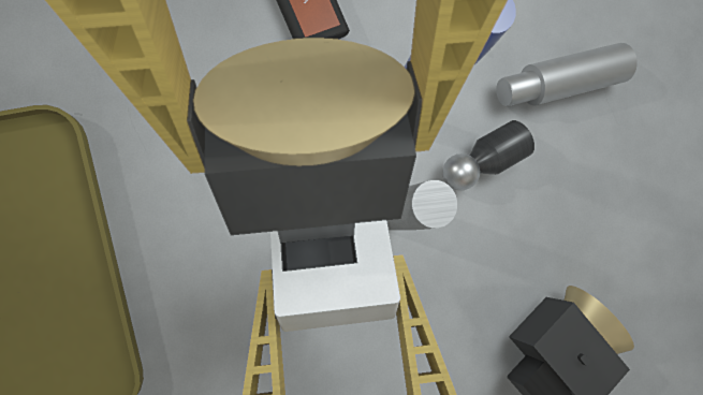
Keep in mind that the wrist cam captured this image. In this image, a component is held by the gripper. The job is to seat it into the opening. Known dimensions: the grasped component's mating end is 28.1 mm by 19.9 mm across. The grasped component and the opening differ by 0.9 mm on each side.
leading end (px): x=315, y=217
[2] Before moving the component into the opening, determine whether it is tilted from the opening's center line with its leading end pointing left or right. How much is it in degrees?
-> left, 1.2 degrees
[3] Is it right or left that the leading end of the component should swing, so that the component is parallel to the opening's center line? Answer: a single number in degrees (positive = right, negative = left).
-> 1.2
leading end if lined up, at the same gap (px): x=315, y=223
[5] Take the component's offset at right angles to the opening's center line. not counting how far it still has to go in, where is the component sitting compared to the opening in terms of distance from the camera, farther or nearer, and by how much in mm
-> farther, 3 mm
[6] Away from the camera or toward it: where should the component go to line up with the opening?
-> Toward it
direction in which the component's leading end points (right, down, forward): [-0.02, 0.48, 0.88]
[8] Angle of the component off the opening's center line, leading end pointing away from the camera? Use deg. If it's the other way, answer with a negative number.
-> 0.0
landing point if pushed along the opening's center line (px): x=317, y=236
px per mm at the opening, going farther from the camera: 2.2
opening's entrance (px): x=317, y=242
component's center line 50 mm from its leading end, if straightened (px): x=305, y=140
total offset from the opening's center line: 3 mm
